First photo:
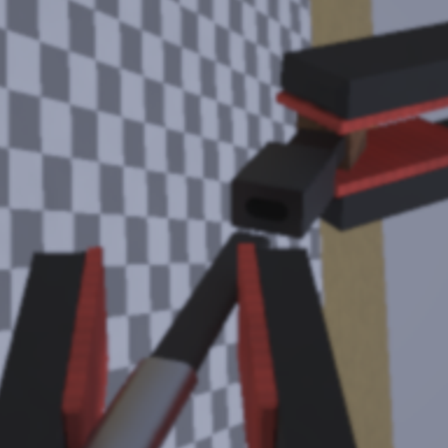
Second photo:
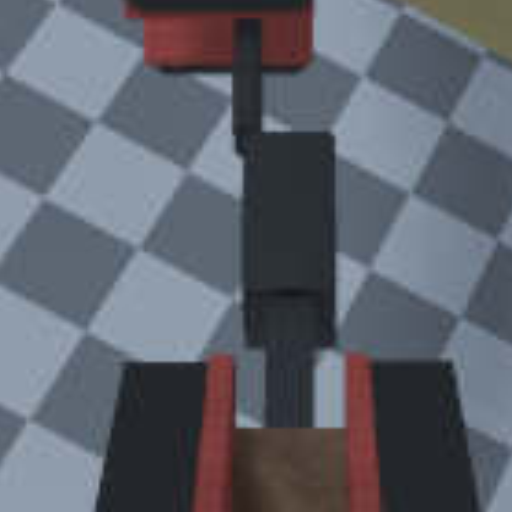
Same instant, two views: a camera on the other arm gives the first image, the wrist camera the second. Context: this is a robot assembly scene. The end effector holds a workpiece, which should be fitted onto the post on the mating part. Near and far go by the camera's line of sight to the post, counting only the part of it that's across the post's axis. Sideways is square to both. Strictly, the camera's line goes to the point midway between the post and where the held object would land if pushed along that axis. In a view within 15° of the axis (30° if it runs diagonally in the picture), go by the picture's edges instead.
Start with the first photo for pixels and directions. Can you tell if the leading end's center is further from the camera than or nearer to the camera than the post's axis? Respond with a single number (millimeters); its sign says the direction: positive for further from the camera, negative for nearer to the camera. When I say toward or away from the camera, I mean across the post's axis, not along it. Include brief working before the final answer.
The first photo: leading end at [266, 209], post at [250, 241]
The second photo: leading end at [289, 165], post at [248, 142]
Let g be the gap along the axis, d the offset away from the first photo's camera, and s the offset to the right in the first photo
s ≈ -0.5 mm
In the first photo it looks 5.9 mm out along the axis: 0.53 g - 0.85 d = 5.9
In the second photo it looks 2.4 mm out along the axis: 0.87 g + 0.24 d - 0.43 s = 2.4
Solving: g = 3.8 mm, d = -4.6 mm
Answer: -4.6

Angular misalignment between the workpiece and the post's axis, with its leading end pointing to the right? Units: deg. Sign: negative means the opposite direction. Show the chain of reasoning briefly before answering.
Leading end at [266, 209]
30 mm back along its center line: [318, 146]
If it were straight, that would be at [308, 143]
The difference has a component of 10.7 px to the right
At about 5.28 px/mm, that's 10.7 / 5.28 = 2.0 mm
Its tail end leans asin(2.0 / 30) = 4° that way, so its leading end points to the left
Answer: -4

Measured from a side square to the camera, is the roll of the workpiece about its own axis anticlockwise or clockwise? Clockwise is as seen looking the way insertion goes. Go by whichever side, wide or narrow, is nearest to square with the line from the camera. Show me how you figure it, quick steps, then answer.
Across its leading end, its midline runs from [229, 203] to [304, 216]
Square to the camera, that would run from [235, 184] to [297, 234]
So it's rolled about 34° clockwise
Answer: Clockwise
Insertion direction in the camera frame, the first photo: [-0.30, 0.40, -0.87]
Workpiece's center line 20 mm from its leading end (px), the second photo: [290, 336]
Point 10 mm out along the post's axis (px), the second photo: [248, 226]
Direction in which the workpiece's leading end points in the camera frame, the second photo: [-0.03, -0.87, 0.48]
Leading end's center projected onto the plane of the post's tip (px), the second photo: [289, 134]
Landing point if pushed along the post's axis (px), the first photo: [260, 219]
